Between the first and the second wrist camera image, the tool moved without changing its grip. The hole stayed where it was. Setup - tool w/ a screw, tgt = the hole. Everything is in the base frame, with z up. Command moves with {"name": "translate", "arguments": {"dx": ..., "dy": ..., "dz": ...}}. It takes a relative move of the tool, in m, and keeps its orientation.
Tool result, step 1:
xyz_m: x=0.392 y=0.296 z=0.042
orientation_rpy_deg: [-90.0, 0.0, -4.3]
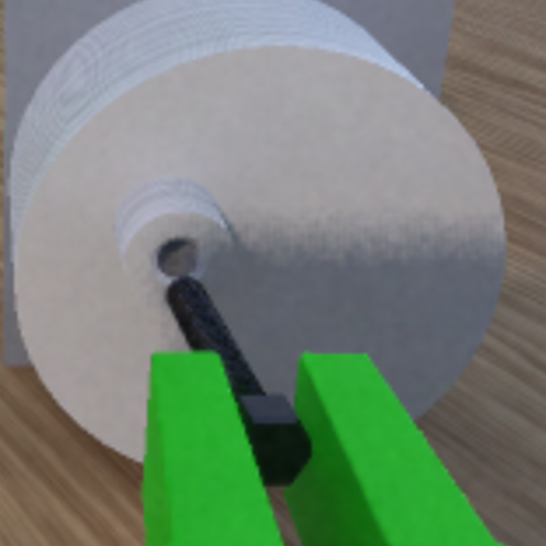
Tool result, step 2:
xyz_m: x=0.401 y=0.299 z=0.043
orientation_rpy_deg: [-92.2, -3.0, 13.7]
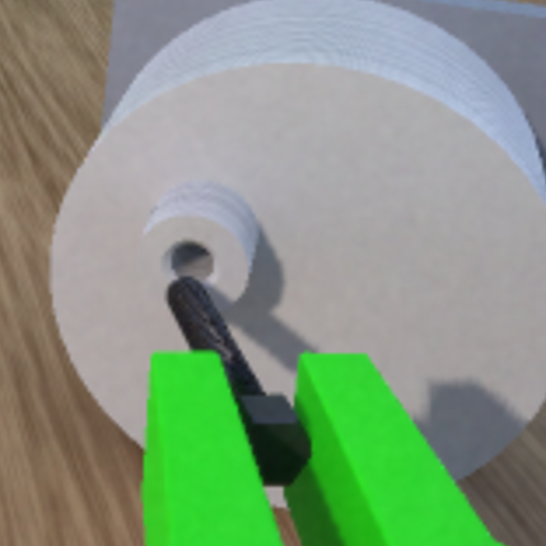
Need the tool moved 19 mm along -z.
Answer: {"name": "translate", "arguments": {"dx": 0.000, "dy": 0.000, "dz": -0.019}}
